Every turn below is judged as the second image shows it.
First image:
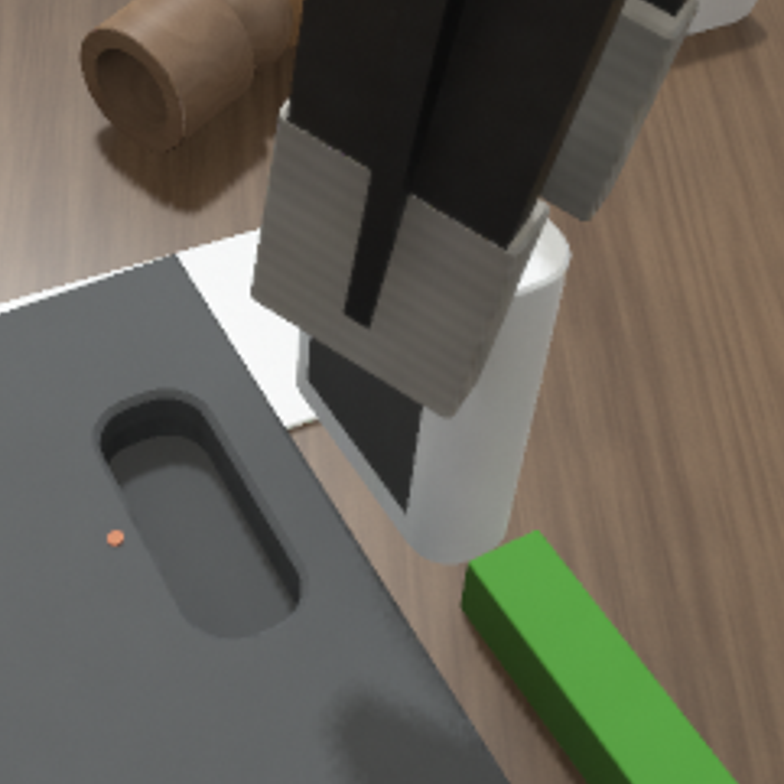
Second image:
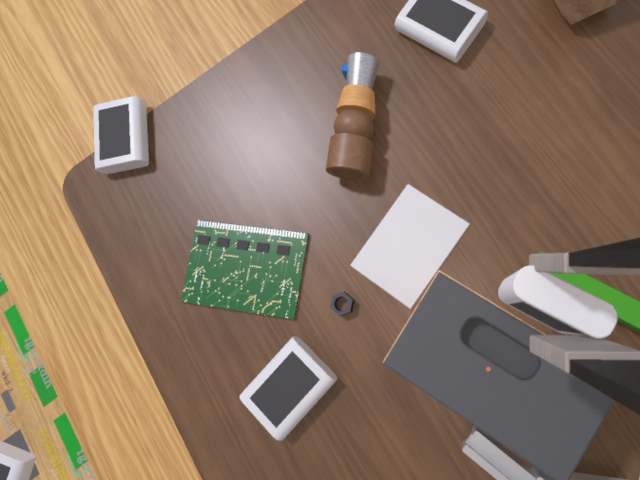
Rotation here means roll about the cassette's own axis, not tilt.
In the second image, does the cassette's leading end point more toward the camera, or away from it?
Away
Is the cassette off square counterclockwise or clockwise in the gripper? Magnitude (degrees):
Clockwise, 28°
